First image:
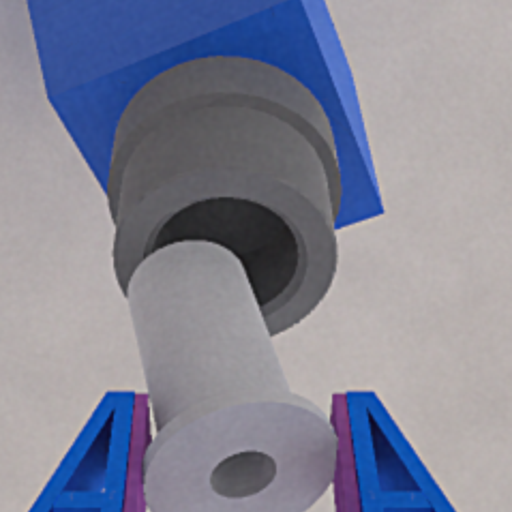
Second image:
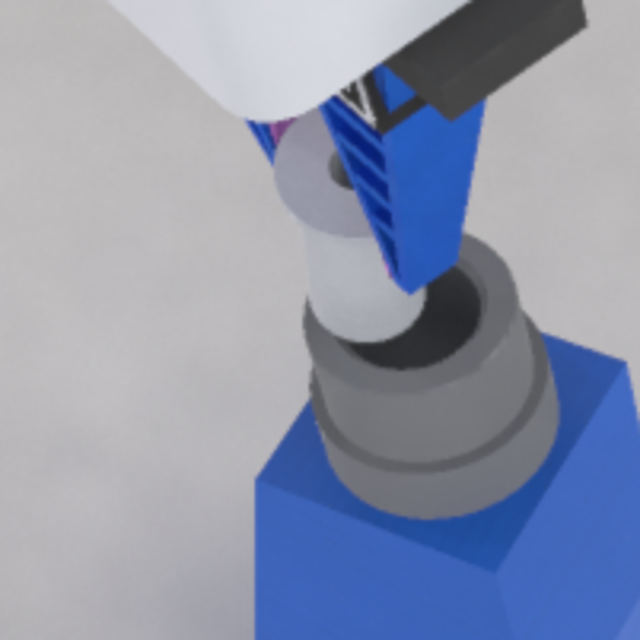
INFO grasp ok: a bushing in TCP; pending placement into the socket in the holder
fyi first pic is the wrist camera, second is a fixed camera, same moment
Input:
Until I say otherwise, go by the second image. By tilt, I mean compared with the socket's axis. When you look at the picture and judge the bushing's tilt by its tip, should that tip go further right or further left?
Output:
The tip should go further right.
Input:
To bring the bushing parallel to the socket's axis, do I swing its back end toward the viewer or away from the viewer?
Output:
Away
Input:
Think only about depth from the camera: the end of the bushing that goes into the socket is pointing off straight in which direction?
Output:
Away from the camera
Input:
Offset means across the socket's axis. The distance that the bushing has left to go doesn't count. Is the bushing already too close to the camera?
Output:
No
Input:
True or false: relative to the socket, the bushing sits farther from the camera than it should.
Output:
True
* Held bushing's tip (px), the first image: (187, 290)
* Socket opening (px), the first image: (225, 263)
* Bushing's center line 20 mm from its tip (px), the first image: (218, 392)
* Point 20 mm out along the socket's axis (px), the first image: (226, 367)
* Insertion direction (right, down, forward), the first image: [-0.01, -0.64, 0.76]
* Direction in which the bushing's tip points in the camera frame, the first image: [-0.21, -0.62, 0.76]
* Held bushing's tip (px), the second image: (367, 291)
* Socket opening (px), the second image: (409, 307)
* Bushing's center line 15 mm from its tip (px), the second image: (362, 236)
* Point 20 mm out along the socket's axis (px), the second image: (383, 217)
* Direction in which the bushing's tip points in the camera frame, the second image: [0.11, 0.57, 0.81]
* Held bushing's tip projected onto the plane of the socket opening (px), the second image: (369, 299)
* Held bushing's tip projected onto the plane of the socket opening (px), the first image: (187, 281)
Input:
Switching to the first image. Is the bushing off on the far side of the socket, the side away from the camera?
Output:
Yes
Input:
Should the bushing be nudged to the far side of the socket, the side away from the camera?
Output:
No
